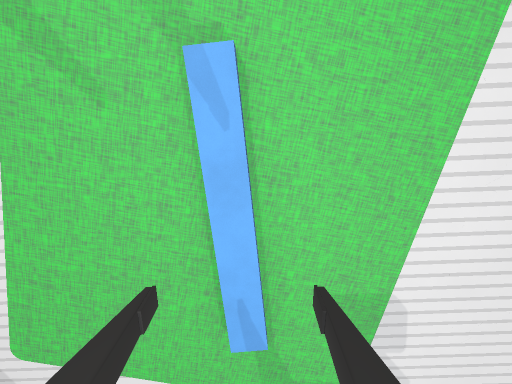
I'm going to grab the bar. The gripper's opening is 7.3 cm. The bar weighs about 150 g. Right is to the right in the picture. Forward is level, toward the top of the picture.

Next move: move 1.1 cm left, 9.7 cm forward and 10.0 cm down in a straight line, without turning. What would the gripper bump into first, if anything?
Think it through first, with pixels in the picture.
Path of the gripper's tip: (235, 295) to (227, 90)
Height above the table: 10.9 cm to 0.9 cm
Nothing is in the way.
Answer: Nothing
